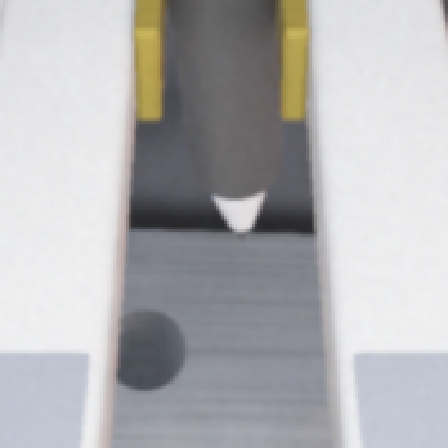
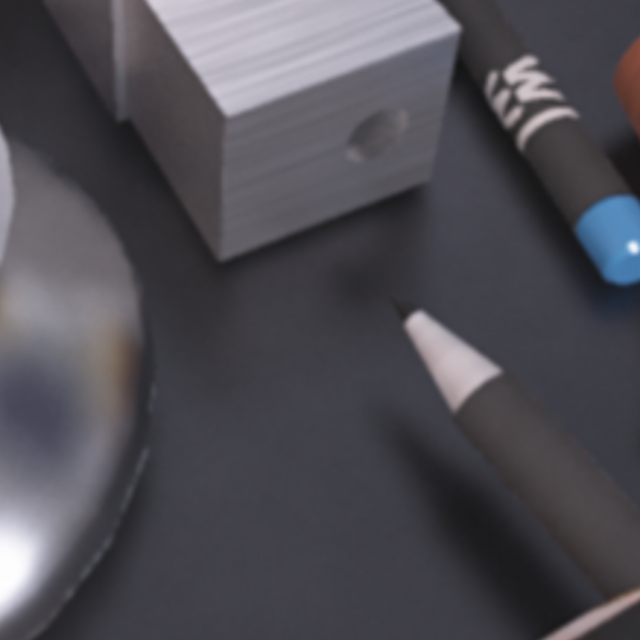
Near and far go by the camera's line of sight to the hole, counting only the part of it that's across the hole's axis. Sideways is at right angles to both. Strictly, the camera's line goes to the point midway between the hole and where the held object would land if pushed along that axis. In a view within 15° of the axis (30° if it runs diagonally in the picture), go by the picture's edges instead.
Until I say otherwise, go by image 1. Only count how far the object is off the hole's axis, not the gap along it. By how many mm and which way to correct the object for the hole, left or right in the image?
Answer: 11.8 mm left
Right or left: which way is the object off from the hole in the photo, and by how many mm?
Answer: Right, 11.8 mm
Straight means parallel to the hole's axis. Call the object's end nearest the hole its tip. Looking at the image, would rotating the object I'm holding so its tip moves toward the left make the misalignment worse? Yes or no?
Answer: No
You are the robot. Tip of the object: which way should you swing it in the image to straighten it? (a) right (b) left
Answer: b
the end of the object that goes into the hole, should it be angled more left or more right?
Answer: left
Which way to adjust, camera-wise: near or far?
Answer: Near.
